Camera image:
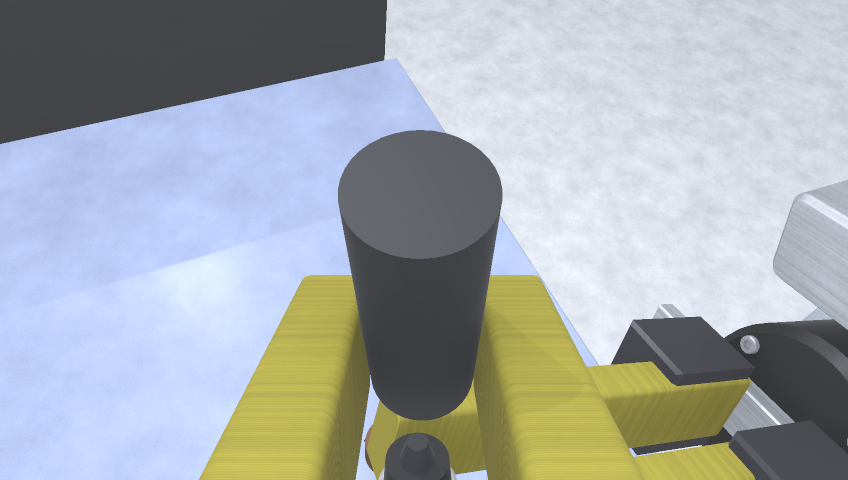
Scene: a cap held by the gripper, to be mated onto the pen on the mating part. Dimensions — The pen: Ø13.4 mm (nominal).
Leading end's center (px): (422, 370)
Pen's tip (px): (417, 441)
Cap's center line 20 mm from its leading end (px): (421, 315)
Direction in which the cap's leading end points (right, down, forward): [0.00, 0.56, 0.83]
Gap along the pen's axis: 16.9 mm
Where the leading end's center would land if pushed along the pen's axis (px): (422, 434)

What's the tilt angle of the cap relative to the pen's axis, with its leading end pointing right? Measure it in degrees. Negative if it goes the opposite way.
0

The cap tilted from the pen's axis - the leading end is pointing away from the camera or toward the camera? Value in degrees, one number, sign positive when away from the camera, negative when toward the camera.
21

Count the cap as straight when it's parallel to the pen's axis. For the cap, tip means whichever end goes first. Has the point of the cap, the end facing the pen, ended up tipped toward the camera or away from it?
Away from it

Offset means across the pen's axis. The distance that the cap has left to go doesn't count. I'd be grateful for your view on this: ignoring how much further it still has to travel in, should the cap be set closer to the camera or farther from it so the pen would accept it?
closer

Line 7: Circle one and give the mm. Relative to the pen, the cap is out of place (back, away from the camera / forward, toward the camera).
Back, away from the camera, 1.4 mm
